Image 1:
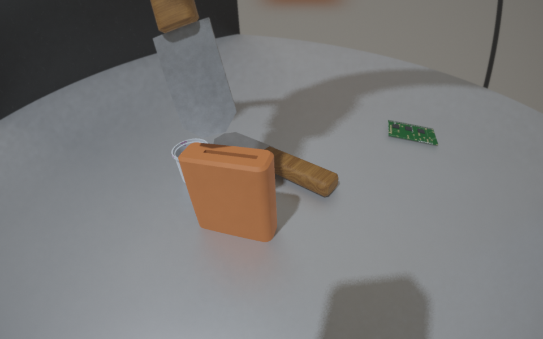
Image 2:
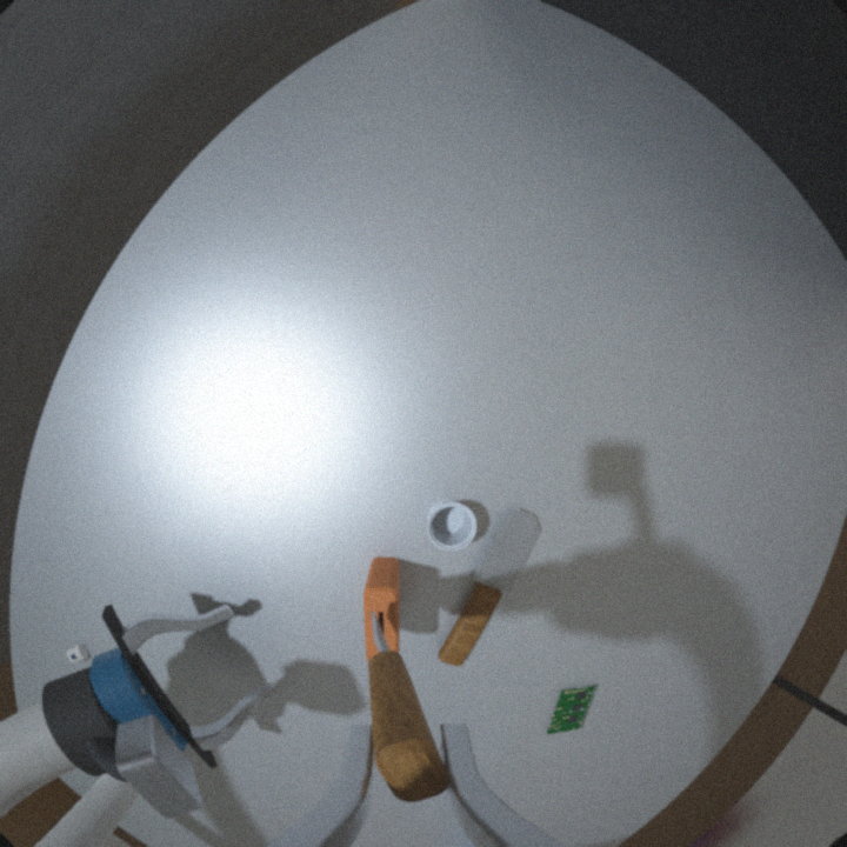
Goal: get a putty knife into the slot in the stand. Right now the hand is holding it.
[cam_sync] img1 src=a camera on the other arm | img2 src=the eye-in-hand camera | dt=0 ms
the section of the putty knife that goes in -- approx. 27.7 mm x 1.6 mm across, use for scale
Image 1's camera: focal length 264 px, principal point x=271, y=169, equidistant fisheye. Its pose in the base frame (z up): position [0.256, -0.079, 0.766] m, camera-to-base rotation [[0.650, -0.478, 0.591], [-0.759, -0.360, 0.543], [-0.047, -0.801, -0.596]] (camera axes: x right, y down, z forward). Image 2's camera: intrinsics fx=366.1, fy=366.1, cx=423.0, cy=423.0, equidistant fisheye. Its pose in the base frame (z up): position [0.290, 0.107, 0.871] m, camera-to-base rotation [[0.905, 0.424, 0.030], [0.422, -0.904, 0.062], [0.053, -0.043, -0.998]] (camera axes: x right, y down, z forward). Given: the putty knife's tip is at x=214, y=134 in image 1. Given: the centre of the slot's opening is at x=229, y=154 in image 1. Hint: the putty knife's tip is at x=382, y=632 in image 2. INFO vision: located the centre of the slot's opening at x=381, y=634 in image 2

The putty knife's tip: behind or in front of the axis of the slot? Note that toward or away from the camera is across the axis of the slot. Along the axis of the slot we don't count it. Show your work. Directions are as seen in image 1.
Image 1: tip at x=214, y=134, slot at x=229, y=154
Image 2: tip at x=382, y=632, slot at x=381, y=634
Let g be the gap along the axis, d the offset away from image 1's camera, and s the offset to the right in image 1
s ≈ -5.8 mm
In image 1 it looks 10.5 mm out along the axis: 0.85 g + 0.53 d + 0.01 s = 10.5
In image 2 it looks -1.3 mm out along the axis: 0.51 g - 0.51 d + 0.69 s = -1.3
Solving: g = 9.7 mm, d = 4.4 mm
Final answer: Behind

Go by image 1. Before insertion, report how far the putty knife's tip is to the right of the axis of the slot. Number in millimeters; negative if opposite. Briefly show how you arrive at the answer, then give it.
Tip at x=214, y=134, slot at x=229, y=154
Gap along the axis ≈ 9.7 mm
Pushed straight in, it lands at x=217, y=151
Its miss has a component of 11.6 px to the left
Scale that way ≈ 2.01 px/mm
Offset = 11.6 / 2.01 = 5.8 mm
Final answer: -5.8

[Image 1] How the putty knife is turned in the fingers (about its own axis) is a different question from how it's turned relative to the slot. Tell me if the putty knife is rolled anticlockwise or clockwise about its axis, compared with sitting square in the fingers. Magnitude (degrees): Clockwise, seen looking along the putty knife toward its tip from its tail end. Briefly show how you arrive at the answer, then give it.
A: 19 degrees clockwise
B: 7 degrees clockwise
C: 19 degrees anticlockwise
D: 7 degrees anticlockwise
Across its tip, its midline runs from x=202, y=138 to x=226, y=131
Square in the fingers, that would run from x=204, y=136 to x=224, y=133
So it's rolled about 19° anticlockwise
Final answer: C

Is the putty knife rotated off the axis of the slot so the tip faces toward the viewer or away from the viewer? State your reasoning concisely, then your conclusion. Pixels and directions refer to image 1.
If it were straight, the putty knife would be seen about 62° from end-on
It's seen about 75° from end-on
Its tail end leans 75 - 62 = 13° away from the viewer, so its tip points toward the viewer
Final answer: Toward

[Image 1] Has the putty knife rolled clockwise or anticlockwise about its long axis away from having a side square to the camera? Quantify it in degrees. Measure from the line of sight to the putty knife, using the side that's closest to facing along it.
16 degrees clockwise

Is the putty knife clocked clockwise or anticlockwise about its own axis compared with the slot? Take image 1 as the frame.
Anticlockwise

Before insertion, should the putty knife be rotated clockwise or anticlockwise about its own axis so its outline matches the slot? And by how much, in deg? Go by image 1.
19 degrees clockwise
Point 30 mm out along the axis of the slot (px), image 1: x=220, y=96
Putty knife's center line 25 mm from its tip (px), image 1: x=197, y=85
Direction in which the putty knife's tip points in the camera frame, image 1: [0.24, 0.87, 0.44]
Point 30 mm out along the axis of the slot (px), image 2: x=378, y=666
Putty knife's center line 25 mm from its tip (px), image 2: x=385, y=648
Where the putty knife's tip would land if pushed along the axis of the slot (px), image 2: x=382, y=623

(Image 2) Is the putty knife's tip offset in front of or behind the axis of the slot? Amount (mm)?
7.3 mm in front

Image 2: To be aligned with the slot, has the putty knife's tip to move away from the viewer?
Yes
